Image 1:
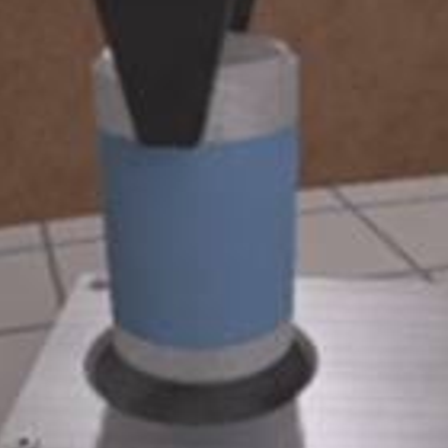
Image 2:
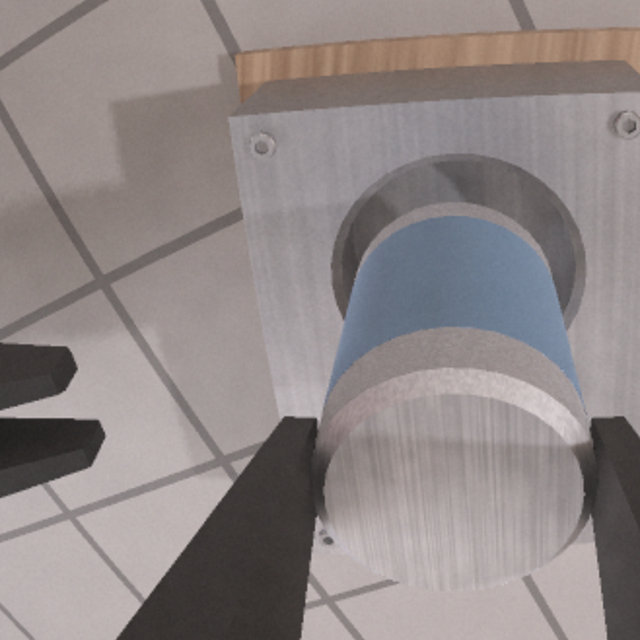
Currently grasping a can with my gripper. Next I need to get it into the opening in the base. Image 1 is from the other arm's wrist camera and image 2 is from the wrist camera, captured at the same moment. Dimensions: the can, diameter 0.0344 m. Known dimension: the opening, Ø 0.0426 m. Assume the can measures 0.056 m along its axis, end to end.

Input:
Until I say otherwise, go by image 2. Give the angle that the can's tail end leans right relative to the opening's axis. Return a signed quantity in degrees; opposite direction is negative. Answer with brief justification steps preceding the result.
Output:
Leading end at (454, 291)
50 mm back along its center line: (454, 468)
If it were straight, that would be at (454, 468)
The difference has a component of 0.0 px right
At about 8.18 px/mm, that's 0.0 / 8.18 = 0.0 mm
Its tail end leans asin(0.0 / 50) = 0° that way
Answer: 0

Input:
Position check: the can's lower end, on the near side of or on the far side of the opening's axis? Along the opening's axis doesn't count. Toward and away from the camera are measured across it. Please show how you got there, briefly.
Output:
Image 2: leading end at (454, 291), opening at (458, 277)
Image 1: leading end at (203, 341), opening at (200, 357)
Let g be the gap along the axis, d the offset away from image 2's camera, and s the offset to the right in image 2
s ≈ -0.9 mm
In image 2 it looks 2.4 mm out along the axis: 0.42 g + 0.91 d + 0.01 s = 2.4
In image 1 it looks 3.1 mm out along the axis: 0.85 g - 0.09 d + 0.52 s = 3.1
Solving: g = 4.3 mm, d = 0.7 mm
Answer: far side
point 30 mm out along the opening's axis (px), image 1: (196, 214)
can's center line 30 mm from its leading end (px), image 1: (198, 194)
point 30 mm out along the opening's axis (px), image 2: (459, 363)
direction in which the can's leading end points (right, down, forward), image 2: [0.00, -0.42, 0.91]
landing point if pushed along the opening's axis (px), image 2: (454, 280)
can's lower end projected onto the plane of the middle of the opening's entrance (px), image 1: (203, 359)
